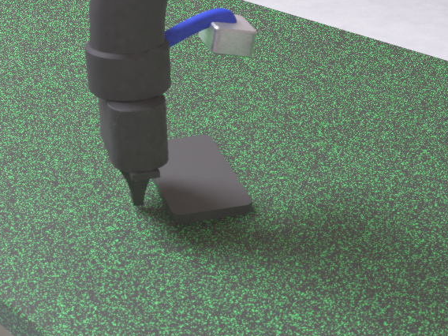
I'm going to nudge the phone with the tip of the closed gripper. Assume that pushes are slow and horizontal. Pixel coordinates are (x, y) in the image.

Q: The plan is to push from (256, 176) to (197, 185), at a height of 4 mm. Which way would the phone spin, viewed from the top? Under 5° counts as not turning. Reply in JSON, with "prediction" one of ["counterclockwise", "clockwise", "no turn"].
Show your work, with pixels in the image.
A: In the image, it goes mostly left.
The center of mass is at (193, 175).
The push's line passes below the center of mass.
Pushing left, below the center of mass, turns it clockwise.
Answer: {"prediction": "clockwise"}
